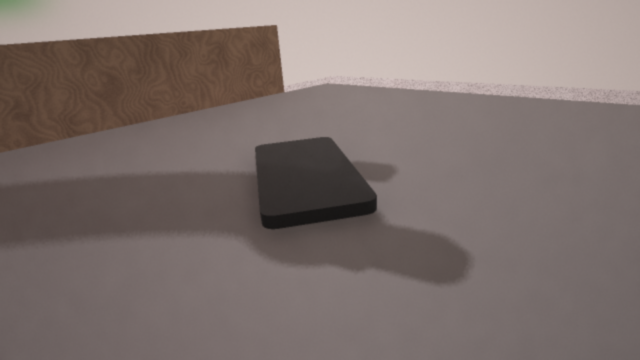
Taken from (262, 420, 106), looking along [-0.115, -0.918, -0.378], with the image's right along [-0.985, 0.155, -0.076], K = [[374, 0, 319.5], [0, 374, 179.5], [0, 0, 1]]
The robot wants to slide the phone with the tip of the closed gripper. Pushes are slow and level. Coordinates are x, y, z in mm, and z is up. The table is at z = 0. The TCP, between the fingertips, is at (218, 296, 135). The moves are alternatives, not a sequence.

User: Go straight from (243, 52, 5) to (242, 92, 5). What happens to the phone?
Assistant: It slides along with almost no turn.

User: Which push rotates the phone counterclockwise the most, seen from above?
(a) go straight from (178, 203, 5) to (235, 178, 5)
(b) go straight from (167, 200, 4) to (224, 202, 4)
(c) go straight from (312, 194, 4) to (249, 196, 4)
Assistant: (c)

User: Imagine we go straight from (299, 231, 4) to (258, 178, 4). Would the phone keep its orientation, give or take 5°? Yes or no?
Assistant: No

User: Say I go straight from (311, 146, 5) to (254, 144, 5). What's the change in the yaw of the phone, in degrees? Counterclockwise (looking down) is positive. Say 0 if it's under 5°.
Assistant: -8

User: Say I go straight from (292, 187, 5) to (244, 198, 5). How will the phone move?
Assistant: It slides, and turns counterclockwise by about 25° (seen from above).

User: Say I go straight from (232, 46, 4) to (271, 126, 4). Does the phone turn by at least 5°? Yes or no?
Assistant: Yes

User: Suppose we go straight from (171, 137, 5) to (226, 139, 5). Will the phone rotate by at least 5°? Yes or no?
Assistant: Yes

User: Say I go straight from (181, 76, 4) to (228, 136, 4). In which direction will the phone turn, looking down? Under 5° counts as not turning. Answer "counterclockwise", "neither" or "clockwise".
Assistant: counterclockwise
